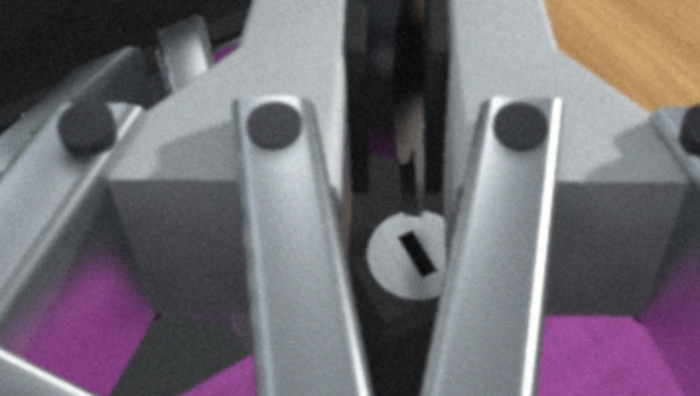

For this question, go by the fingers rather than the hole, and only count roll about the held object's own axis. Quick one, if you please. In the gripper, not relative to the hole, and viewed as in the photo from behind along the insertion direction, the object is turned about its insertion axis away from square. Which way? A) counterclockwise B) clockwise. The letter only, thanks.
B

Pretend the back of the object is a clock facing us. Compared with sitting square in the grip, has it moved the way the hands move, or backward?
It has moved the way the hands move, 11°.

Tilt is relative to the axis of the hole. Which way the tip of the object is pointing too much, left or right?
It points too much to the right.

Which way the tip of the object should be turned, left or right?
It should be turned to the left.

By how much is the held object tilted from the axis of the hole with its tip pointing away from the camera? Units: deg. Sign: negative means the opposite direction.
-5

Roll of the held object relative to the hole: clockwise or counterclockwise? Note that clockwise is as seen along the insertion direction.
Clockwise

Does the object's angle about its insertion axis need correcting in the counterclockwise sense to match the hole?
Yes.

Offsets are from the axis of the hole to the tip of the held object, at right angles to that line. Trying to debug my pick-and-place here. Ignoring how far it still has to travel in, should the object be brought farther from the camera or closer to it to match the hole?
Closer

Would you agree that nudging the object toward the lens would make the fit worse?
No
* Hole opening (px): (417, 254)
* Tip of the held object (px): (416, 210)
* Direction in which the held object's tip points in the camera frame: [0.06, 0.75, 0.66]
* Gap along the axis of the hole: 2 mm
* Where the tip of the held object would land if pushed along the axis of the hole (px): (415, 221)
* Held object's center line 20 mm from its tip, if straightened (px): (418, 112)
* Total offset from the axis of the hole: 5 mm
